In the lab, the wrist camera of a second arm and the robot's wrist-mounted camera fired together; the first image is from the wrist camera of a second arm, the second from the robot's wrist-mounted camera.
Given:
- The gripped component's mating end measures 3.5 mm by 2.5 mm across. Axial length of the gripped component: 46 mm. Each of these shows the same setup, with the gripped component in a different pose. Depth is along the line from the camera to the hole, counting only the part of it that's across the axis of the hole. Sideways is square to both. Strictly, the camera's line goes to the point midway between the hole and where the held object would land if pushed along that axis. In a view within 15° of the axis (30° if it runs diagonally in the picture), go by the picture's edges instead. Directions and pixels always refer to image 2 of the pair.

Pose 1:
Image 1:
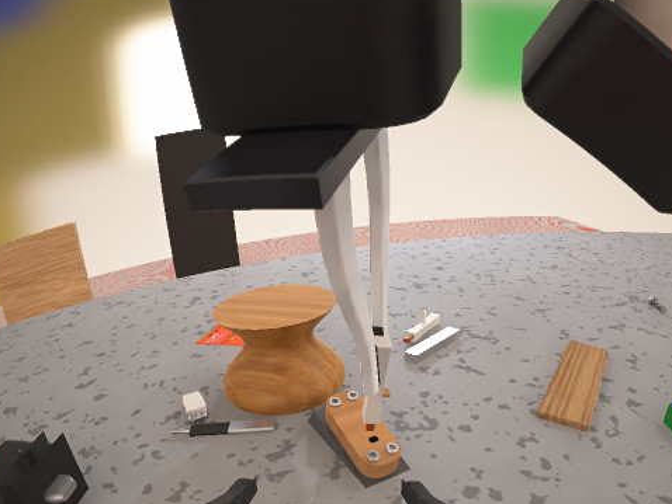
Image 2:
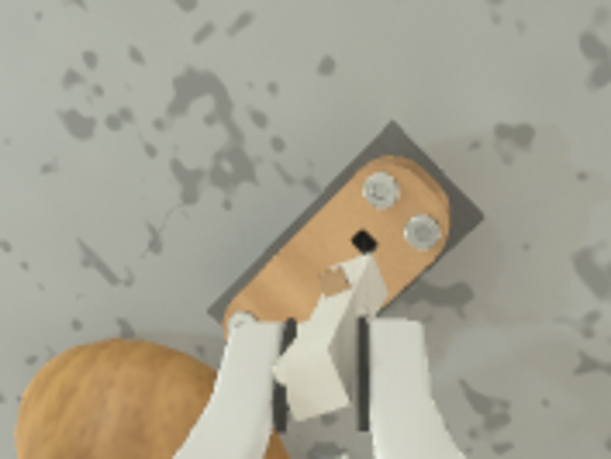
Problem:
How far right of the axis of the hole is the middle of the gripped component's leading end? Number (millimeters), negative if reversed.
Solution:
2

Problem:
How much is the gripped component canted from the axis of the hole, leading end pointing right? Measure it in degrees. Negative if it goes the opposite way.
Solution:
-1

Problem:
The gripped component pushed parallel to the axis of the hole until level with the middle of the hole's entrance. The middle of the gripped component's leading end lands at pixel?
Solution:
(372, 255)

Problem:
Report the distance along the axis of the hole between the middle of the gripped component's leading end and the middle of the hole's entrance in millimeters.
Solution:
7 mm

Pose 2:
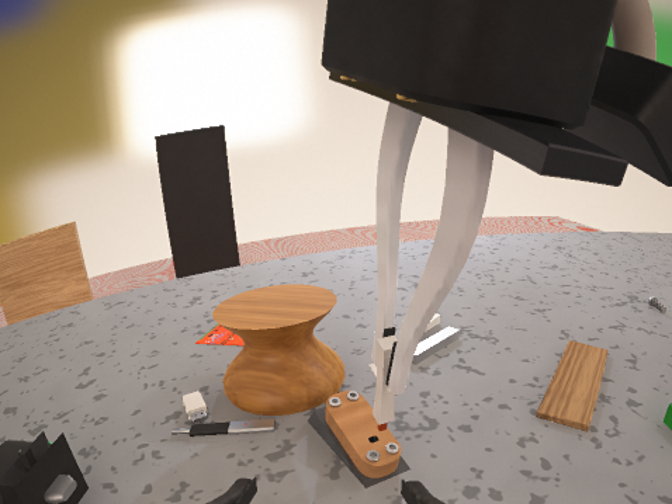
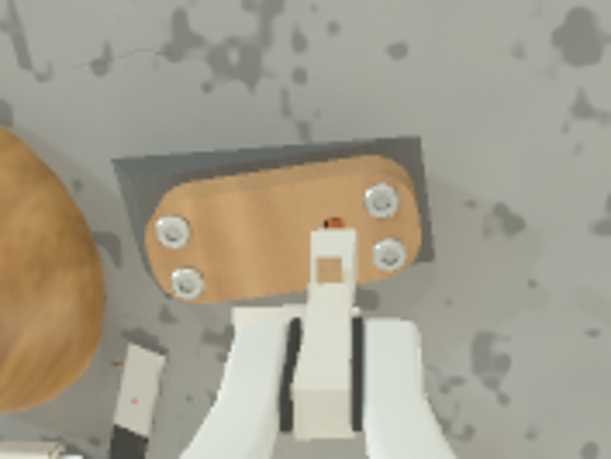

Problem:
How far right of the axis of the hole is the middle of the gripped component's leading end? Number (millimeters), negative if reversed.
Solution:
0

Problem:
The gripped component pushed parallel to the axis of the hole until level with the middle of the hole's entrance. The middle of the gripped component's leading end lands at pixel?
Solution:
(337, 213)

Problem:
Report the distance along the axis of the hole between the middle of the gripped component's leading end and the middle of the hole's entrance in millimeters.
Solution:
7 mm

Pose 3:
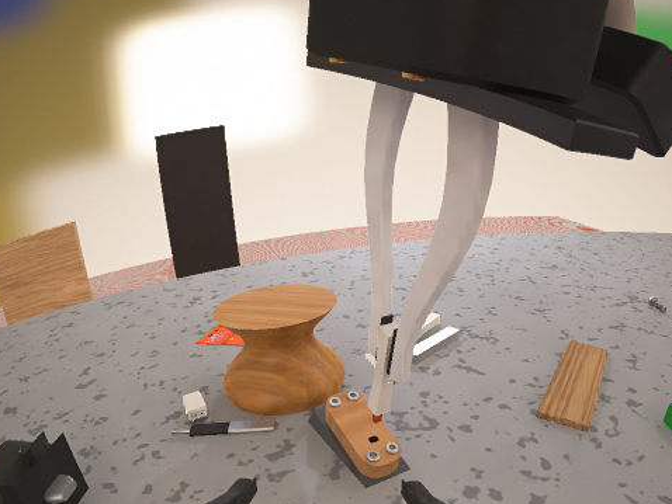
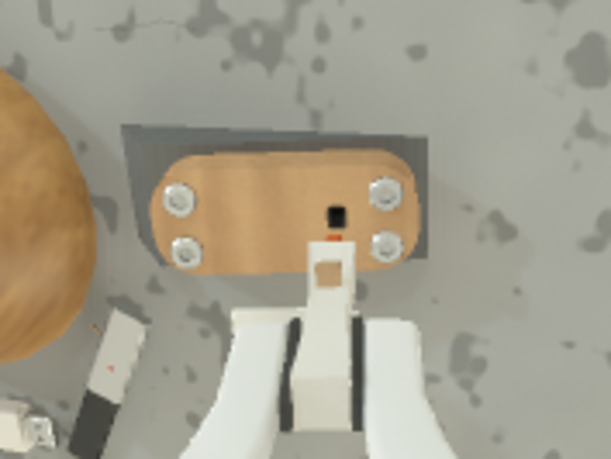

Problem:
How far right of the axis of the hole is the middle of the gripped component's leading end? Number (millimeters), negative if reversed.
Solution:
0

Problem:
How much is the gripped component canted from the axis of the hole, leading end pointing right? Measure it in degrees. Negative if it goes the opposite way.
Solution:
0

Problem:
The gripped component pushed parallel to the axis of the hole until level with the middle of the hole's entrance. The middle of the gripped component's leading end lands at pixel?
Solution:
(336, 217)

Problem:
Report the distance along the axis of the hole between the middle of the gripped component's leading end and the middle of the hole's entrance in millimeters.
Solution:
12 mm
